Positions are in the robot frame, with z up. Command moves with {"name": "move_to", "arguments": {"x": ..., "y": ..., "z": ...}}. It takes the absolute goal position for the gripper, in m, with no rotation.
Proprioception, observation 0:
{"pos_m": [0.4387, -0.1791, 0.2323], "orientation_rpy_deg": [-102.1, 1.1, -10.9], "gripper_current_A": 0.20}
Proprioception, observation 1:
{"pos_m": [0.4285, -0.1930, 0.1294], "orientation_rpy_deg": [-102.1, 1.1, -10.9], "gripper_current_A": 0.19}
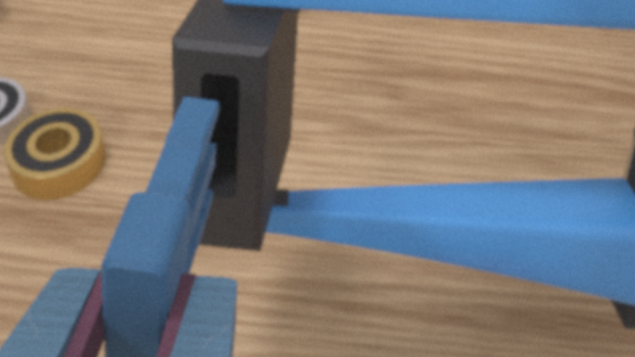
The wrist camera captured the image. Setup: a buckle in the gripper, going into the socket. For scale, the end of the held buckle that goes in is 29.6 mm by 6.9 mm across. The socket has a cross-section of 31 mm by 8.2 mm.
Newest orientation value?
[-102.1, 1.1, -10.9]

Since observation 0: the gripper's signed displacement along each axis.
[-0.0102, -0.0139, -0.1029]

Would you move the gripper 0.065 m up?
{"name": "move_to", "arguments": {"x": 0.4285, "y": -0.1930, "z": 0.1944}}
